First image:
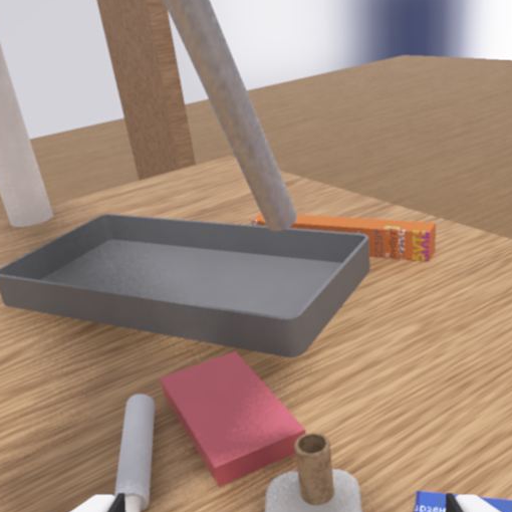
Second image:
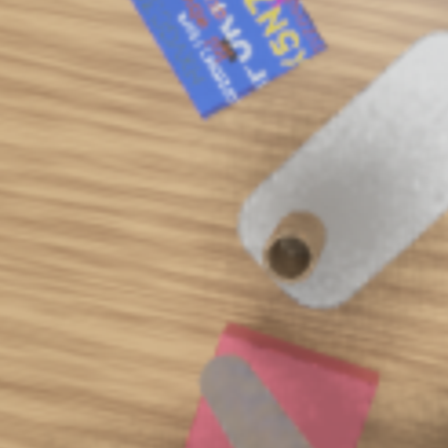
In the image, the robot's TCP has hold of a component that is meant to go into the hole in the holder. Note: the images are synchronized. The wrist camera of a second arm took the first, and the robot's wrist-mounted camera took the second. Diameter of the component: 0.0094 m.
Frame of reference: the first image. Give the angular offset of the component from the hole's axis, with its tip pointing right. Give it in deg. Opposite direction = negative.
14

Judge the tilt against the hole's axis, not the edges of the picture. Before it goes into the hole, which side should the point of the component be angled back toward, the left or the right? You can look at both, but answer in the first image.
It should be angled back toward the left.

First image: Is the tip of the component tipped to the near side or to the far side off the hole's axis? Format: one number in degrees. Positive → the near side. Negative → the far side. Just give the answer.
-15

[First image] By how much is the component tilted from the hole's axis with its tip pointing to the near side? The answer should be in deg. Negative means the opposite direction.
-15

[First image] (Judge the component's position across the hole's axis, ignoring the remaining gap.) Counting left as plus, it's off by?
2 mm

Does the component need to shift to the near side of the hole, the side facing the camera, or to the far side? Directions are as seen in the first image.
near

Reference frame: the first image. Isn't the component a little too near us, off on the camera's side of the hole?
No

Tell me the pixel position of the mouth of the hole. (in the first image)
(312, 443)

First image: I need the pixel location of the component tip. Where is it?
(282, 220)

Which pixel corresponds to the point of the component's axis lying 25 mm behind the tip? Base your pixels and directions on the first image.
(250, 146)

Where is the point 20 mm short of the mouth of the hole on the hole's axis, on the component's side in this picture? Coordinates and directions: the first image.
(307, 399)

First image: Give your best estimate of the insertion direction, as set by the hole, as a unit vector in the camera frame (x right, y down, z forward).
[0.11, 0.85, 0.52]

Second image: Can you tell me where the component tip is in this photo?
(226, 380)

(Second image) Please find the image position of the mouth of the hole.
(289, 257)

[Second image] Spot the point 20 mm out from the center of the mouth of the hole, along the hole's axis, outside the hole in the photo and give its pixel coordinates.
(277, 277)

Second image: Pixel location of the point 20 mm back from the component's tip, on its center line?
(251, 417)

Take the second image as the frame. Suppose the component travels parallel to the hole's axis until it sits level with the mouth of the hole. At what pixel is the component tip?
(287, 269)

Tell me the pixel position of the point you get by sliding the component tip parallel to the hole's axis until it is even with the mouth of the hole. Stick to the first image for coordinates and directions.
(307, 439)
